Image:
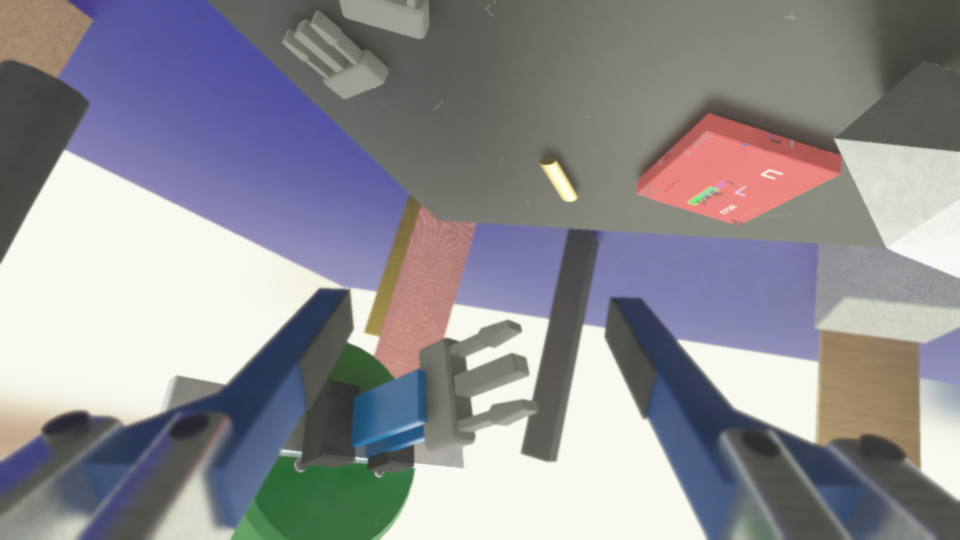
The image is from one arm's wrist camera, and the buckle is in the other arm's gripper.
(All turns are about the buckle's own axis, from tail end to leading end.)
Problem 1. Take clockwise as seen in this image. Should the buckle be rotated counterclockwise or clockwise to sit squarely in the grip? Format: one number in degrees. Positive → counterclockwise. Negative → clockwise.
-4

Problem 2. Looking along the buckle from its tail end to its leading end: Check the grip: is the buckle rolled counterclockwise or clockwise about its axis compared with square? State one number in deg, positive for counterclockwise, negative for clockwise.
-4

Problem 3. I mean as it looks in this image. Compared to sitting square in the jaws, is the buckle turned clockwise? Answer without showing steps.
No

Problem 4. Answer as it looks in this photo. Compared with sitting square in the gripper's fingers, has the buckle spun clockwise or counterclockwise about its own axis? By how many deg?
Counterclockwise, 4°
